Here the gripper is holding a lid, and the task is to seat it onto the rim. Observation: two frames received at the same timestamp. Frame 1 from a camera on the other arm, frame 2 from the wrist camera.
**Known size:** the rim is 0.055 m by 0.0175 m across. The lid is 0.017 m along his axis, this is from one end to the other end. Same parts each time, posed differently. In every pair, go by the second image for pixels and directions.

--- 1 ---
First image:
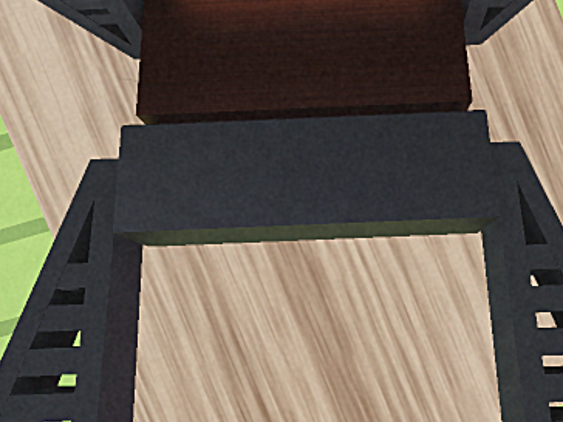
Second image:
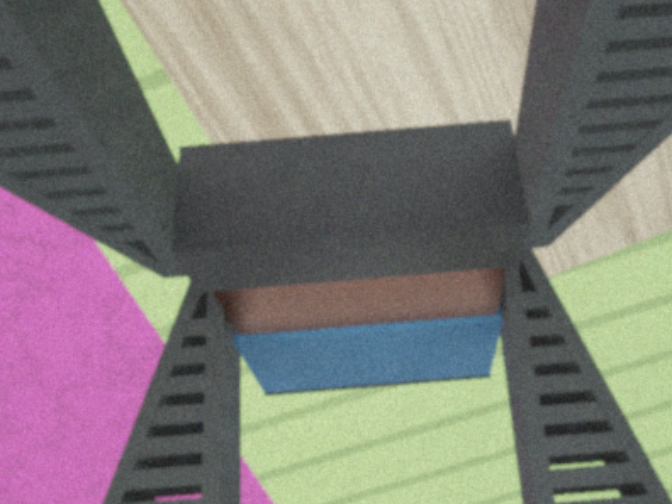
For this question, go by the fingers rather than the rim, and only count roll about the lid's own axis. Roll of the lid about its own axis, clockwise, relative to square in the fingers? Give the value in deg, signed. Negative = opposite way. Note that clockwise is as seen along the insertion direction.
0

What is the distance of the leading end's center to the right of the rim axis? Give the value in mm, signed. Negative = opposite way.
0

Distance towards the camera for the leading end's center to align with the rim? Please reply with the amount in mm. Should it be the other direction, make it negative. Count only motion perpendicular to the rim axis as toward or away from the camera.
0

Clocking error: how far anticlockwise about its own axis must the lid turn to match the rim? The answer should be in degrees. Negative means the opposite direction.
0

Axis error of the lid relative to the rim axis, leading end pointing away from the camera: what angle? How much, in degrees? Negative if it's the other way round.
0

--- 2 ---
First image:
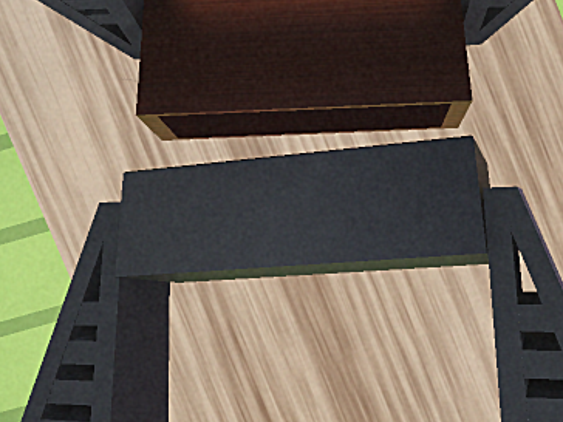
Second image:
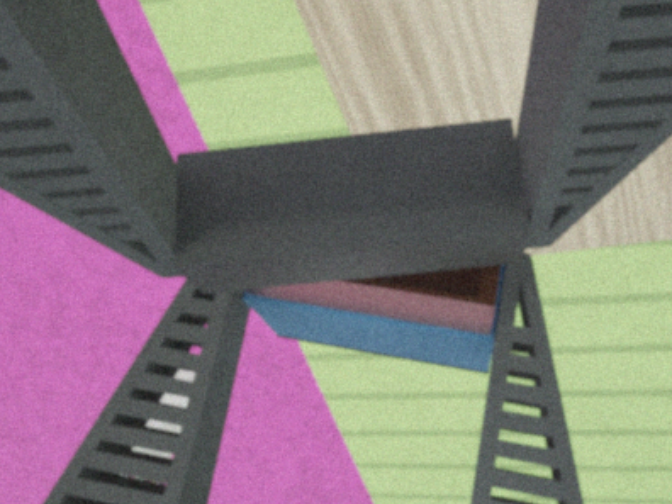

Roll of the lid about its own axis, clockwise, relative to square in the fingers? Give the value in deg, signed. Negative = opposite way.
0

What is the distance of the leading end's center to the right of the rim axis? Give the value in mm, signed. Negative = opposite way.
0

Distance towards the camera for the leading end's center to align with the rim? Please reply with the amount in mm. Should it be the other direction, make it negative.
0

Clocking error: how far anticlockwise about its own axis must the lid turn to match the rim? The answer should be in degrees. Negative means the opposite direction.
-15

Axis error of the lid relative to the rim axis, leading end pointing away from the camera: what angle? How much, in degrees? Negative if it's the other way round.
0

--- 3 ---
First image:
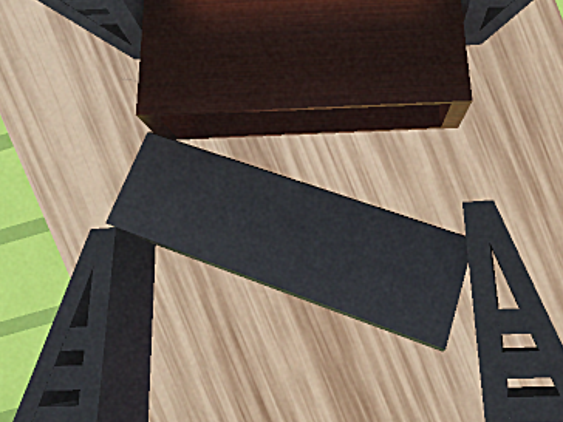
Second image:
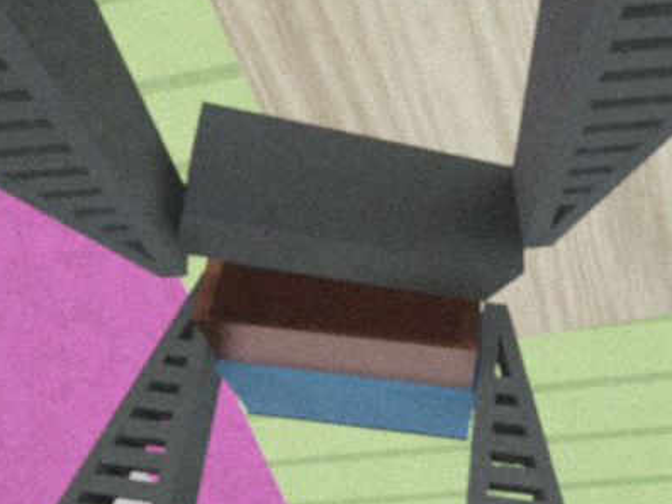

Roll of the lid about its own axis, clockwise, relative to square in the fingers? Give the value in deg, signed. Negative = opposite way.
7

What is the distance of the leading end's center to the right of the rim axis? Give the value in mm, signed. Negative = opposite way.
3

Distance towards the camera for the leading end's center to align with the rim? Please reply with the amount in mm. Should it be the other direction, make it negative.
8

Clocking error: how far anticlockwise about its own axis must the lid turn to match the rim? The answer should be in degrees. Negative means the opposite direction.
-6

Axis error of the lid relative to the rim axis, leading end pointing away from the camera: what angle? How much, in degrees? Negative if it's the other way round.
8

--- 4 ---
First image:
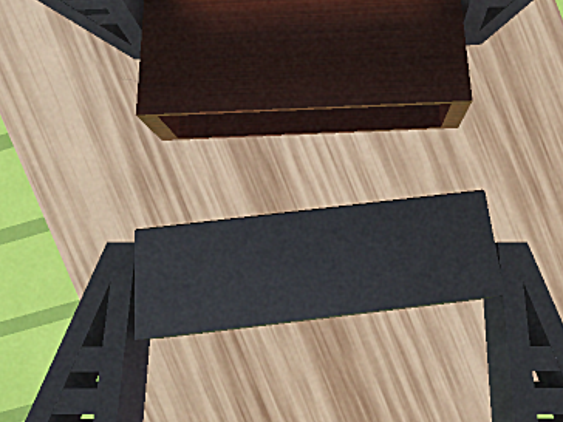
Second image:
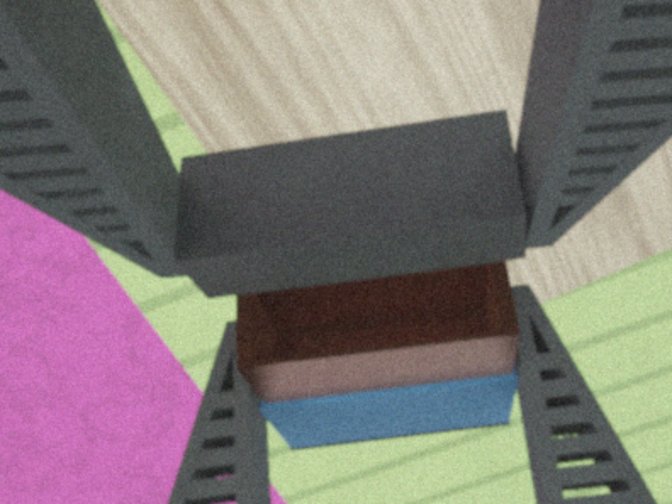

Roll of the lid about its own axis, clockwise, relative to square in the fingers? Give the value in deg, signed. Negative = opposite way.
0

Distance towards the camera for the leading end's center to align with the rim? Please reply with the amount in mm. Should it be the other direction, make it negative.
10

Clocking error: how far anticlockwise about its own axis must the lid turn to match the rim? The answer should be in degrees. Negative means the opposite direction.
2
